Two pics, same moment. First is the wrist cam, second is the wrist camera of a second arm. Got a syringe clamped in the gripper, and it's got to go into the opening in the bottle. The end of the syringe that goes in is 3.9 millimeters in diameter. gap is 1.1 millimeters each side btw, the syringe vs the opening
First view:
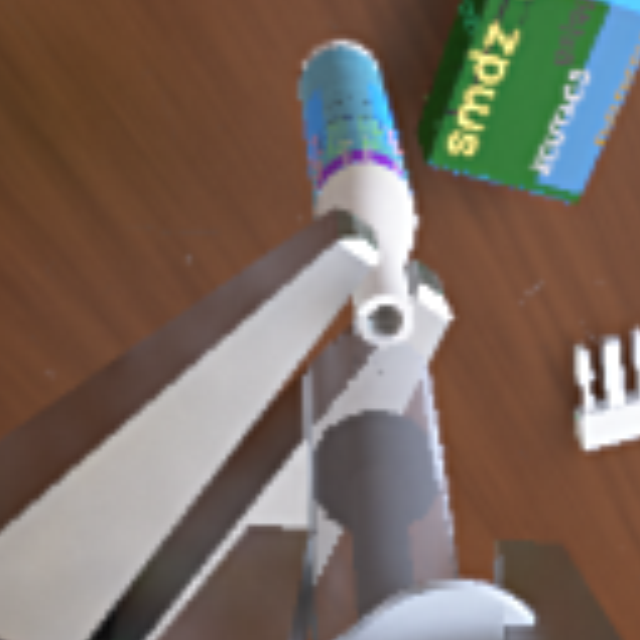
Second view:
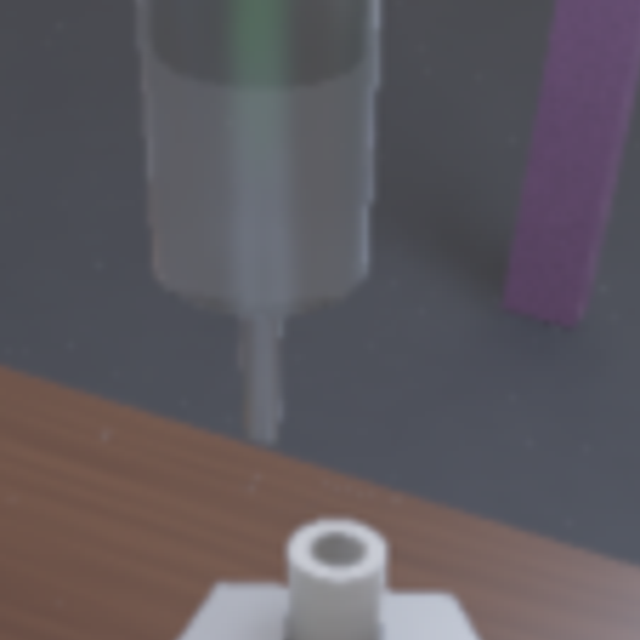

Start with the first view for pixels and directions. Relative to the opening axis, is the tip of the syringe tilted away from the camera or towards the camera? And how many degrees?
Towards, 1°

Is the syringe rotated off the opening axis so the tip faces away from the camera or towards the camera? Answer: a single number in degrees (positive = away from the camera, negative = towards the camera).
-1

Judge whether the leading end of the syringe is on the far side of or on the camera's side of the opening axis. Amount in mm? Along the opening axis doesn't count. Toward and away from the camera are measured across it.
Camera's side, 6.9 mm

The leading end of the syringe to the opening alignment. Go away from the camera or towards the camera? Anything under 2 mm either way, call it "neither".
Away

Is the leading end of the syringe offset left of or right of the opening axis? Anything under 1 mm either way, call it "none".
Left

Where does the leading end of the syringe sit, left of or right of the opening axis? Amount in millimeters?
Left, 3.8 mm

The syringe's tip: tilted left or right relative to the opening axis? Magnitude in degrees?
Right, 2°

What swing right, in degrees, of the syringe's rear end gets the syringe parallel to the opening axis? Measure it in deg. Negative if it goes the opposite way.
2

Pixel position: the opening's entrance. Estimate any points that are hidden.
[385, 321]

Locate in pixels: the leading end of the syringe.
[362, 323]

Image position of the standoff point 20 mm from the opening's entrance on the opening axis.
[398, 386]

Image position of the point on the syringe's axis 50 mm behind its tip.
[380, 532]

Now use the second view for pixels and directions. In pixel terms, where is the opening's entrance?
[338, 549]

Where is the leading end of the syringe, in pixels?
[261, 434]

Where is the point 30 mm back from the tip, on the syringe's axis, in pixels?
[259, 110]

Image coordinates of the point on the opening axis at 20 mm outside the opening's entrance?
[347, 364]

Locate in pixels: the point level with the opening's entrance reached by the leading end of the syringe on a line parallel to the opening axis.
[261, 535]

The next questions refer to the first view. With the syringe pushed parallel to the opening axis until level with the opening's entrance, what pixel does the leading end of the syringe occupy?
[356, 288]
